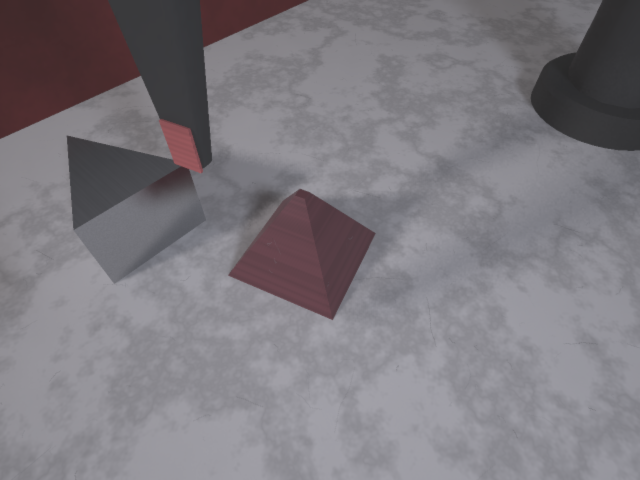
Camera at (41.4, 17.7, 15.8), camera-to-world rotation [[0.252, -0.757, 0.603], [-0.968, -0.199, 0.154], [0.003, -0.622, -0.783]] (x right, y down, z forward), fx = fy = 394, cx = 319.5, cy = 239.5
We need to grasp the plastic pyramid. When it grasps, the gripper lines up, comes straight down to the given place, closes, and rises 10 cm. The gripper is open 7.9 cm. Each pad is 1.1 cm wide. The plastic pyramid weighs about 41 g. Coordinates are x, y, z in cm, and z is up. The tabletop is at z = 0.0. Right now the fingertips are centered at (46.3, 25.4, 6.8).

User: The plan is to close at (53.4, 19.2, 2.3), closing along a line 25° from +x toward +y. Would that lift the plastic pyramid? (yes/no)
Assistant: no
